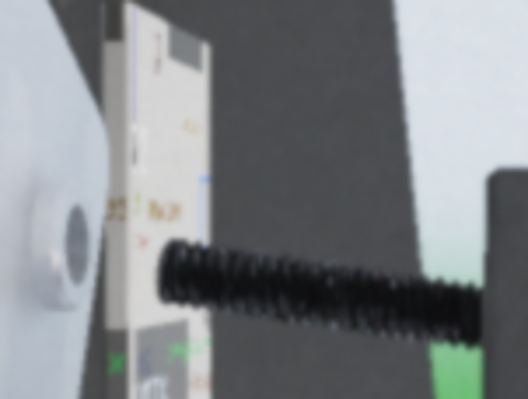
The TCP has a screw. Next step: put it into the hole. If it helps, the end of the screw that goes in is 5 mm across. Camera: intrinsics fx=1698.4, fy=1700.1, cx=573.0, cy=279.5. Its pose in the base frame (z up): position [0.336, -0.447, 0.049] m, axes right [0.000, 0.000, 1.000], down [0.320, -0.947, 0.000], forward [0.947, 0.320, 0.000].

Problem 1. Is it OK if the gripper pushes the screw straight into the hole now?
Not yet. Tilt the screw's back end 8.2° up in the image and 6.0° farther from the camera, pivoting on its tip. Shift the screw 0.0018 m up in the image and 0.0022 m closer to the camera. Then push it straight in.
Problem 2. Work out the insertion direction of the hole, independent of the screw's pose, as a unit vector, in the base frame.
[0.00, 0.00, -1.00]
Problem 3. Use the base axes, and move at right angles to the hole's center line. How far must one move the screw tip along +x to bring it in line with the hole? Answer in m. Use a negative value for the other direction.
-0.0027
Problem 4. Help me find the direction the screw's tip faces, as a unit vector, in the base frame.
[0.05, 0.17, -0.98]
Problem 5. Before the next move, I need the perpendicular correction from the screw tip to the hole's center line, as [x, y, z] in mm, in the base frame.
[-2.7, 0.9, 0.0]
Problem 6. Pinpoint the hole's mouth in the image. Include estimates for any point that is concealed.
(77,245)
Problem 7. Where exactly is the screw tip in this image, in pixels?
(166,270)
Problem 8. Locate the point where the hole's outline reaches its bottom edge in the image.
(77,286)
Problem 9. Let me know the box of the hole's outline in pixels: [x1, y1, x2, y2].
[65, 204, 89, 286]
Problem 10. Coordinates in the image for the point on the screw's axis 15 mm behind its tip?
(376,301)
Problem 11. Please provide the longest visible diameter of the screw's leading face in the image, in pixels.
69
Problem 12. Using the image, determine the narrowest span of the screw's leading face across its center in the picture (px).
23
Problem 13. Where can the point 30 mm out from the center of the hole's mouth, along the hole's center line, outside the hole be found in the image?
(516,245)
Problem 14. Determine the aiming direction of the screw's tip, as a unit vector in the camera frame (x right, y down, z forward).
[-0.98, -0.14, 0.10]
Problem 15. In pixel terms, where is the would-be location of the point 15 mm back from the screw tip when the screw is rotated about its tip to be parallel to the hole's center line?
(382,270)
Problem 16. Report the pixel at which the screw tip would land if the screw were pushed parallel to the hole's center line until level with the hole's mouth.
(86,270)
